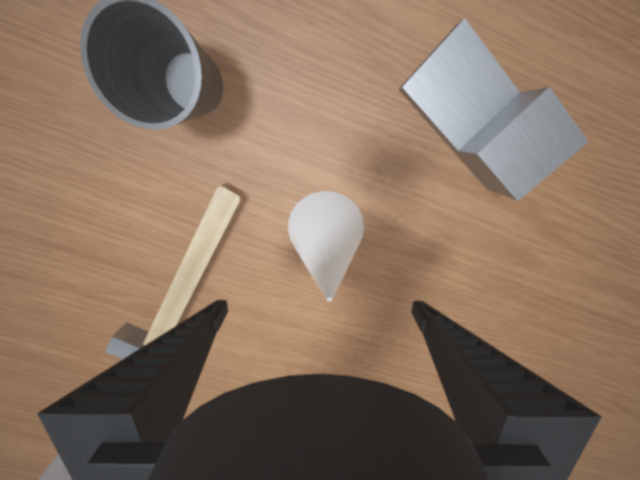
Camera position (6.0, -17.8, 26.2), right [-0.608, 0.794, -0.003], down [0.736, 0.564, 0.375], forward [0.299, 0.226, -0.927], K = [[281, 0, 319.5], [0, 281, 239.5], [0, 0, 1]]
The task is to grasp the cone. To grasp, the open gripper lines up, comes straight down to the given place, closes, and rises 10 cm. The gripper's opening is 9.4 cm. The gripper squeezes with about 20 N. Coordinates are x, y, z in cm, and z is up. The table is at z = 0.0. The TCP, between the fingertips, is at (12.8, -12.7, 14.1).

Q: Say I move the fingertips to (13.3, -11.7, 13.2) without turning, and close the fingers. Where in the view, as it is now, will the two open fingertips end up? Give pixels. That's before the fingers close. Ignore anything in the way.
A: (242, 310) and (412, 311)

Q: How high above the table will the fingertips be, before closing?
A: 13.2 cm

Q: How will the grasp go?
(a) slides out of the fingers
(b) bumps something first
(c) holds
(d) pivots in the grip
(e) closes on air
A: e
